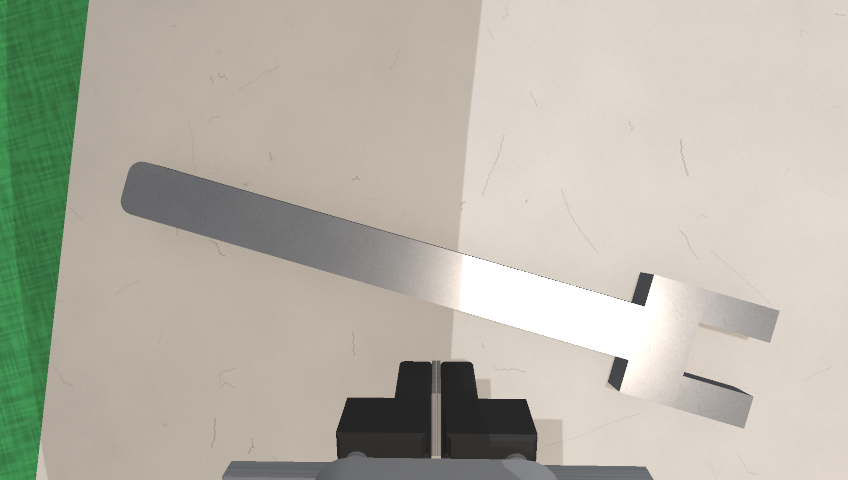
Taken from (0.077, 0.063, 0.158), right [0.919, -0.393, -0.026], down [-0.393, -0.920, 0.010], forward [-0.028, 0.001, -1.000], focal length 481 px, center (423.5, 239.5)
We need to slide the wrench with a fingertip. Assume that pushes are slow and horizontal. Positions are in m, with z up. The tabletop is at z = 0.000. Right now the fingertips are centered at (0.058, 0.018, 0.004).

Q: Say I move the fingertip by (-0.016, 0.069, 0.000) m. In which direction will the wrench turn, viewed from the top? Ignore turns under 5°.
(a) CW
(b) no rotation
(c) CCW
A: a

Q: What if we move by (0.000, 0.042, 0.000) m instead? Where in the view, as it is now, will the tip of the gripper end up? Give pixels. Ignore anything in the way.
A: (385, 269)

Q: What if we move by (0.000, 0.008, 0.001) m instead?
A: (426, 365)
